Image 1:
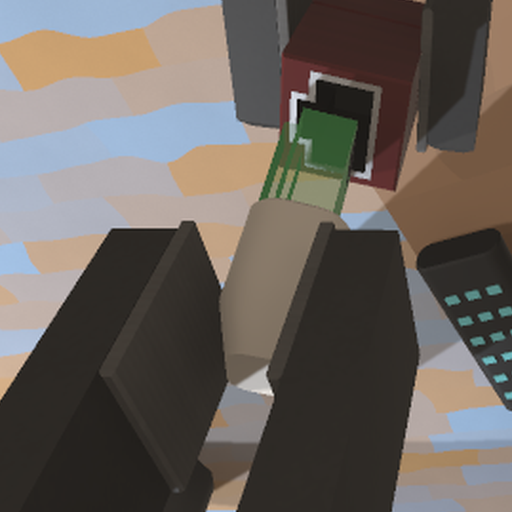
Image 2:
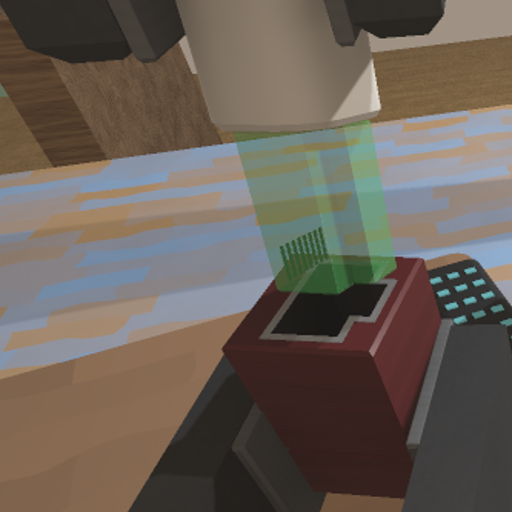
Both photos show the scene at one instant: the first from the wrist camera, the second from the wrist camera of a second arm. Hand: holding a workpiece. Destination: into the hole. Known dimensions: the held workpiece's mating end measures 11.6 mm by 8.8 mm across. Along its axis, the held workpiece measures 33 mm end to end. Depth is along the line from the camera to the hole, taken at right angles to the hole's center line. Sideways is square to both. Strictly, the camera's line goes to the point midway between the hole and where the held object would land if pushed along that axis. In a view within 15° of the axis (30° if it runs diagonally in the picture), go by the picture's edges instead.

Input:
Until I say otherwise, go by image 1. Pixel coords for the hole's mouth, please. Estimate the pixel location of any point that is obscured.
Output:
[341, 127]
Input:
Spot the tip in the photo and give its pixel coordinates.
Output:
[328, 144]
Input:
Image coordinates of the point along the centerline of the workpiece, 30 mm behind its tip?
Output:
[269, 347]
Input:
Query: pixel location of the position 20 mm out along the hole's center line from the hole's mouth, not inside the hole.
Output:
[305, 218]
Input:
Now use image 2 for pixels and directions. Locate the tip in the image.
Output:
[338, 275]
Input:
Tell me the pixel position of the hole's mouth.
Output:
[327, 298]
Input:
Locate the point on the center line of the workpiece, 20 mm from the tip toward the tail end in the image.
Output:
[289, 61]
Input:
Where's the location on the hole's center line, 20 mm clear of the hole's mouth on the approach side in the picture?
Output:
[243, 106]
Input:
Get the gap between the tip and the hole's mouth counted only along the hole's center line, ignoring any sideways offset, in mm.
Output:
2 mm
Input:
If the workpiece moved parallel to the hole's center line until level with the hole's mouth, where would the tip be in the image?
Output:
[344, 289]
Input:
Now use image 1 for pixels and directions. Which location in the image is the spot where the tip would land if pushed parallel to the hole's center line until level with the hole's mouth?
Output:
[331, 136]
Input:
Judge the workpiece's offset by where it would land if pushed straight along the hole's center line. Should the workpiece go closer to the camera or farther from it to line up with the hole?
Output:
Closer
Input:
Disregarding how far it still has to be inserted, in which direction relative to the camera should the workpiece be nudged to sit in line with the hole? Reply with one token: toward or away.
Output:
toward
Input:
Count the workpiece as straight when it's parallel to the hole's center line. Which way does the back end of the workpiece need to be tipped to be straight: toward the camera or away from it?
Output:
The back end needs to be tipped toward the camera.
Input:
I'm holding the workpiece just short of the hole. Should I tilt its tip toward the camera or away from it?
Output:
Away from the camera.
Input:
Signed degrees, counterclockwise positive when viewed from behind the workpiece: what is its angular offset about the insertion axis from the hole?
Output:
-3.0
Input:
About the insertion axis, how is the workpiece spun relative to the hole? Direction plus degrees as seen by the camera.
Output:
CW 3.0°
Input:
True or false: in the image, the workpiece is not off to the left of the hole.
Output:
False
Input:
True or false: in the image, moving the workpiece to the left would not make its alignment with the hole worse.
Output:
False
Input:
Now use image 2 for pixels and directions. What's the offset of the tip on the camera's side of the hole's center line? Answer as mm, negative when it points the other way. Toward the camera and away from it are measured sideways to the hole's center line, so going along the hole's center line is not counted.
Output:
-1
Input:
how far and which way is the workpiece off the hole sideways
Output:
2 mm right
